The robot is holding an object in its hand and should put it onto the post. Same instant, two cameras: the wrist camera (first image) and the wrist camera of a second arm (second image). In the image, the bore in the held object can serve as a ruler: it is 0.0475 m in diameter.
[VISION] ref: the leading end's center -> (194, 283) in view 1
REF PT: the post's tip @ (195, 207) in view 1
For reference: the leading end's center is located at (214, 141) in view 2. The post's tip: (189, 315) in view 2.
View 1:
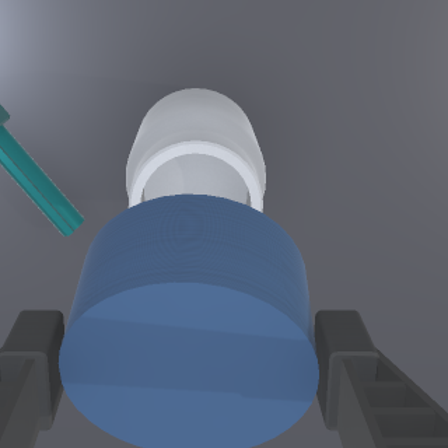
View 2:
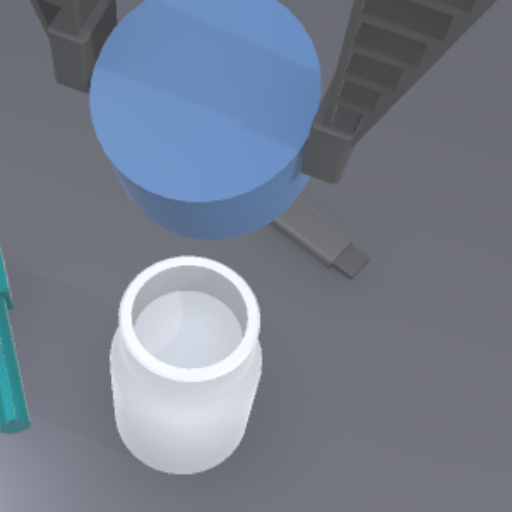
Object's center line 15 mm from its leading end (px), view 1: (191, 332)
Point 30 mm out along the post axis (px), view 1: (195, 240)
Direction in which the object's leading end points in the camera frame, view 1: [0.05, -0.55, 0.84]
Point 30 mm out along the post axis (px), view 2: (193, 267)
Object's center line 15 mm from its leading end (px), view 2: (208, 114)
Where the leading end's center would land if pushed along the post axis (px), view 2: (199, 294)
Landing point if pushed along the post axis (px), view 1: (195, 183)

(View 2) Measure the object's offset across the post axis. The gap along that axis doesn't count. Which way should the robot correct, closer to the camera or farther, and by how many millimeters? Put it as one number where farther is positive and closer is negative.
-8.3 mm

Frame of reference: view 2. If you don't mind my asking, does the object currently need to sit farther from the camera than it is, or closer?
closer

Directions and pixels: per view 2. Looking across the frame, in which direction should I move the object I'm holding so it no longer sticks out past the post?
To the left.

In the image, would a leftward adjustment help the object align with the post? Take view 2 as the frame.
Yes

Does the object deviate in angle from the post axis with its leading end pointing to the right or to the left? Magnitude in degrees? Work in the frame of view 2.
8° right

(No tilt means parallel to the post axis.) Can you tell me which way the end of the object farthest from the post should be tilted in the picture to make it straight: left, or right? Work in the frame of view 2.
Right

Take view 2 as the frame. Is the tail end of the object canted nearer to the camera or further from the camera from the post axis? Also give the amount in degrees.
16° nearer

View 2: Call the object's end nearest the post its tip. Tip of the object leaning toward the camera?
No
